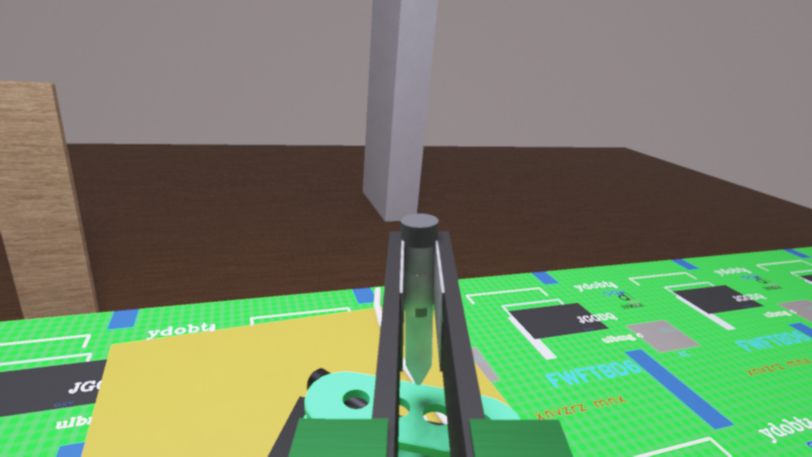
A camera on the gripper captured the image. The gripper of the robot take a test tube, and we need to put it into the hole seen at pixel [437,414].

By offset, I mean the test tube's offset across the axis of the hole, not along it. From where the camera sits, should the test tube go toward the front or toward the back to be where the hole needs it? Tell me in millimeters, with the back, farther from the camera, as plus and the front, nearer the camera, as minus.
-3.8 mm

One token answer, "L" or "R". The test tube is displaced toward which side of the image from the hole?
L

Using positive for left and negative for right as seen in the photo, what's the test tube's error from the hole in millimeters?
+7.6 mm

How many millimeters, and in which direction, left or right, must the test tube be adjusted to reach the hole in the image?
7.6 mm, right

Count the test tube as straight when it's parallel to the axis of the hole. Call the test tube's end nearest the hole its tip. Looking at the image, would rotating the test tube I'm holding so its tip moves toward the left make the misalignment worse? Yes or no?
No

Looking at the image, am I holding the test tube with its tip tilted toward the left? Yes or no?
No
